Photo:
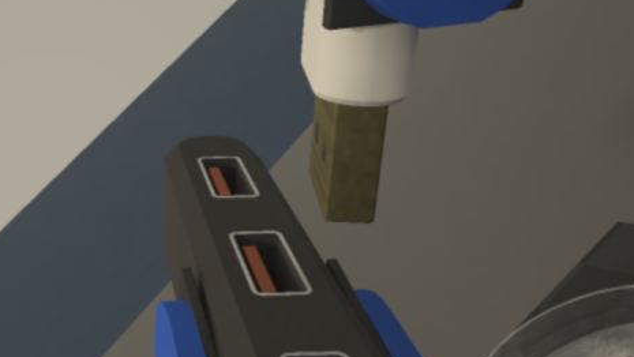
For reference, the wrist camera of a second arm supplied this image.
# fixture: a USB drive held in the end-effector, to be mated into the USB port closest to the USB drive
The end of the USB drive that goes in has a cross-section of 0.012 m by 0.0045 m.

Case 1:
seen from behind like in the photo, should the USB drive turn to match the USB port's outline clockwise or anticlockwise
anticlockwise
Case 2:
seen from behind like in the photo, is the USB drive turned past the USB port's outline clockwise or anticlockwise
clockwise
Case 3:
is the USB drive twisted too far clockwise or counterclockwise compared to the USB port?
clockwise
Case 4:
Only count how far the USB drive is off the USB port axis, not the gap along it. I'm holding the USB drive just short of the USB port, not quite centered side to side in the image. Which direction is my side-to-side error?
Rightward.
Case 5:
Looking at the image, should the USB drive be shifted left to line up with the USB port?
Yes
